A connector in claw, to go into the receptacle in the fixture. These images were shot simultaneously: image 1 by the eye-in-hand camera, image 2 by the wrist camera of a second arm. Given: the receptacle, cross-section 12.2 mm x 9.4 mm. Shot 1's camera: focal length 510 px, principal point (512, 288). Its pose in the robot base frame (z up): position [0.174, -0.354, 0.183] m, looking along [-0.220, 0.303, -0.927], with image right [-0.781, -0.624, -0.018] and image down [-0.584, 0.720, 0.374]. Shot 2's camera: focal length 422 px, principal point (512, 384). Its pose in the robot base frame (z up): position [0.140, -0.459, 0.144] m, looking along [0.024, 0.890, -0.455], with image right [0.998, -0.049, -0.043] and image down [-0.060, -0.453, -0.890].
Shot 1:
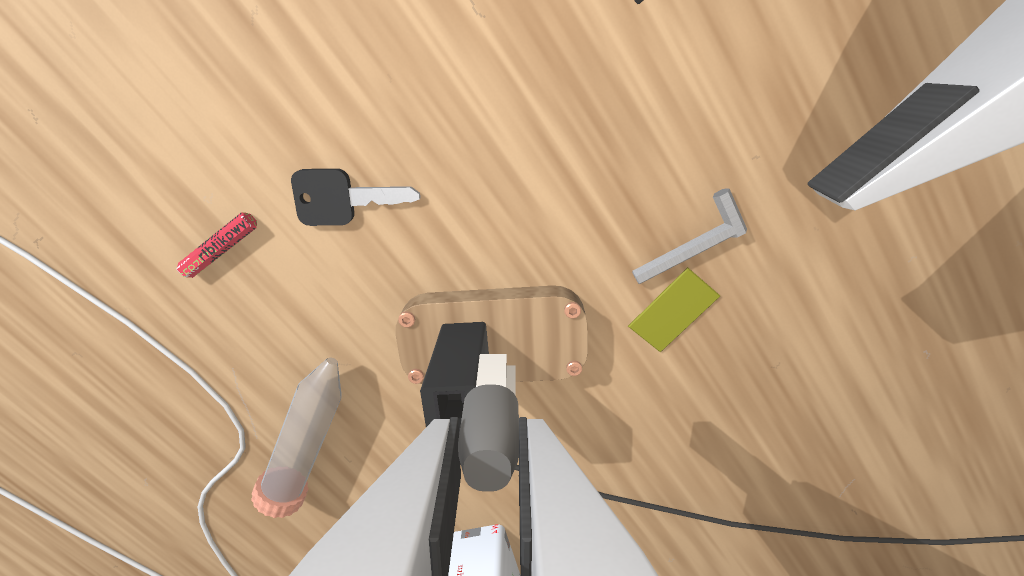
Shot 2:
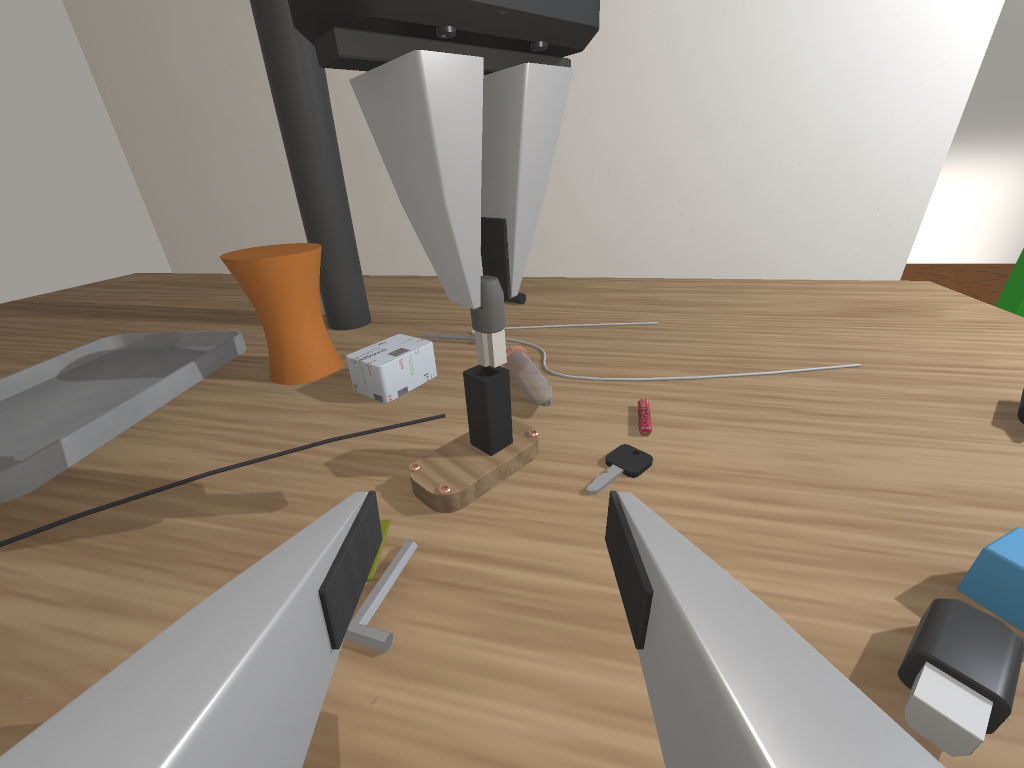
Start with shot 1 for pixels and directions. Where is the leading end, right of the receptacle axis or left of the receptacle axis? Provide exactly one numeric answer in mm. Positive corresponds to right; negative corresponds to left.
9.8

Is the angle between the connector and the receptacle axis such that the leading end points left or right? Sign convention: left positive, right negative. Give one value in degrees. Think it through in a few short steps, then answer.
Leading end at (493, 373)
30 mm back along its center line: (488, 453)
If it were straight, that would be at (485, 453)
The difference has a component of 2.8 px right
At about 5.02 px/mm, that's 2.8 / 5.02 = 0.6 mm
Its tail end leans asin(0.6 / 30) = 1° that way, so its leading end points left
Answer: 1

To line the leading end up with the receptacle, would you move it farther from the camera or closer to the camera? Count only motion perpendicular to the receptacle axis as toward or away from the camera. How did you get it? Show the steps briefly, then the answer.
Shot 1: leading end at (493, 373), receptacle at (451, 411)
Shot 2: leading end at (492, 361), receptacle at (486, 371)
Let g be the gap along the axis, d the offset away from shot 1's camera, and s the offset to the right in shot 1
s ≈ 9.8 mm
In shot 1 it looks -11.1 mm out along the axis: 0.59 g + 0.8 d - 0.04 s = -11.1
In shot 2 it looks 3.8 mm out along the axis: 0.91 g + 0.38 d - 0.19 s = 3.8
Solving: g = 17.1 mm, d = -26.0 mm
Answer: Farther

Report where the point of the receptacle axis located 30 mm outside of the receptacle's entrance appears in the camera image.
(435, 483)

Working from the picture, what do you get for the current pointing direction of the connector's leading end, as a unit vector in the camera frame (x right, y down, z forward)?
[0.00, -0.38, 0.93]

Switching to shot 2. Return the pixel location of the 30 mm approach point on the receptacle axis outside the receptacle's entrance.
(481, 312)

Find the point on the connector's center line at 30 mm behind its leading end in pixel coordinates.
(485, 291)

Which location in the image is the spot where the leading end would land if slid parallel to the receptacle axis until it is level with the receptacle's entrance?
(494, 397)

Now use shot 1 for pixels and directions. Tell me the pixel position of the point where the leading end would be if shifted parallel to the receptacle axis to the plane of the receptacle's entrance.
(496, 341)

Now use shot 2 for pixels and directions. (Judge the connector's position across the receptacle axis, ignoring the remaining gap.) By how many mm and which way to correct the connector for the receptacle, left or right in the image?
3.1 mm left

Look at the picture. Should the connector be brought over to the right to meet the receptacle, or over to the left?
left
